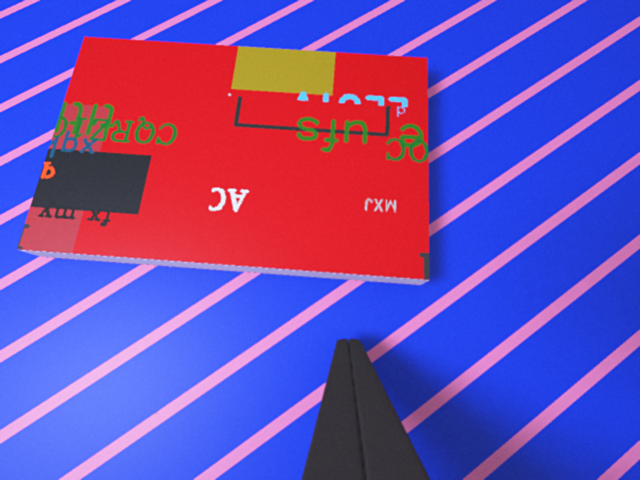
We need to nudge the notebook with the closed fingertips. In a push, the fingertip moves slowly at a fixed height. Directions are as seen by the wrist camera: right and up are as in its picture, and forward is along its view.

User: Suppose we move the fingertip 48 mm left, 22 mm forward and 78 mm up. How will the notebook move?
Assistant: It slides along with almost no turn.

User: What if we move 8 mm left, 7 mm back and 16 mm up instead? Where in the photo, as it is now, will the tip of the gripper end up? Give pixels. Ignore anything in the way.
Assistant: (326, 304)
